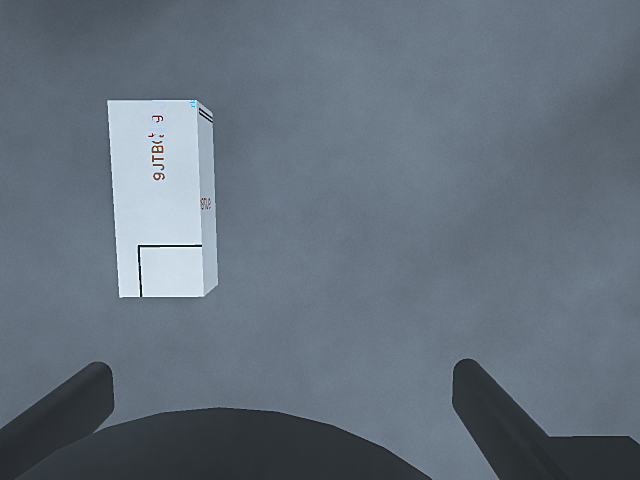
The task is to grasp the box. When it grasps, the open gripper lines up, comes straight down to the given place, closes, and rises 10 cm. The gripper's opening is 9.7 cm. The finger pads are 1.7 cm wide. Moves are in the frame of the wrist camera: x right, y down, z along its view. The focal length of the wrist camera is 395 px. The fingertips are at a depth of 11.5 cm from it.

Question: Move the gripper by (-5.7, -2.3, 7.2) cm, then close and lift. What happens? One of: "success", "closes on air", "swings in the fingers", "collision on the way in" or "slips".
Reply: success

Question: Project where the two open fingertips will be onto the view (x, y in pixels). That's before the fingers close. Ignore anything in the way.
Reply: (74, 282) and (280, 281)
